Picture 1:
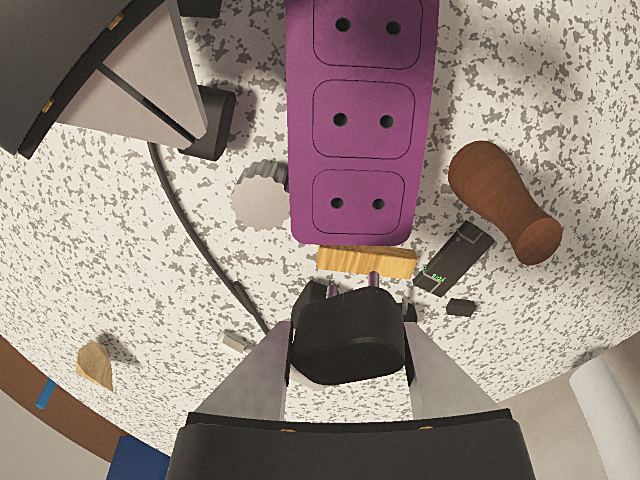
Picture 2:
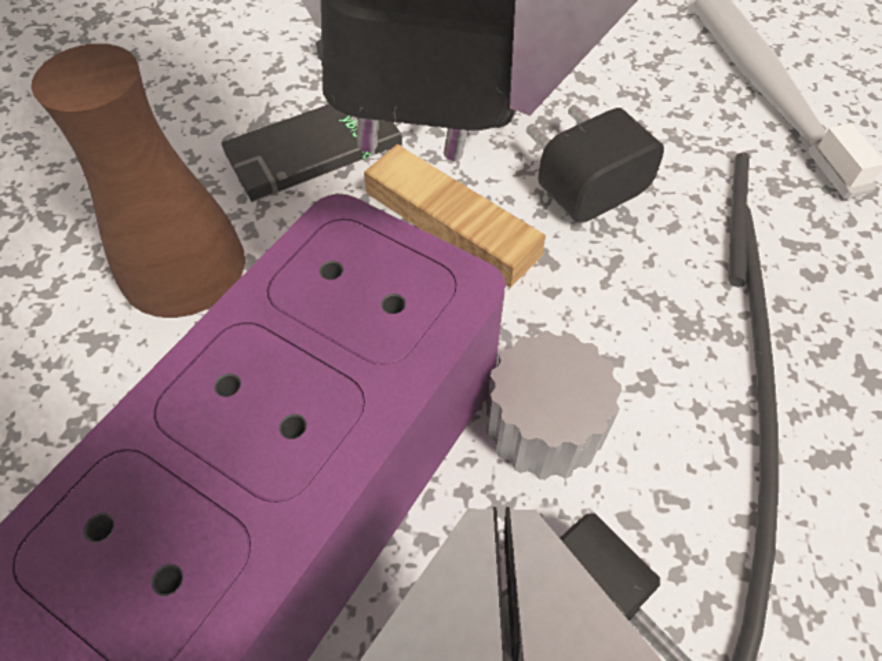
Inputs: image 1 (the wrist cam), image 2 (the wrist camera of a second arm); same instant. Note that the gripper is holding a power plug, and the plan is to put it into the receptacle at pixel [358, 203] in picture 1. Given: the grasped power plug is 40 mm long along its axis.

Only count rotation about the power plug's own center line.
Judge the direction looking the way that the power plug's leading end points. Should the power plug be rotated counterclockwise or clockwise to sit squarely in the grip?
clockwise

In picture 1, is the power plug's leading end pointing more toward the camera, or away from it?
away
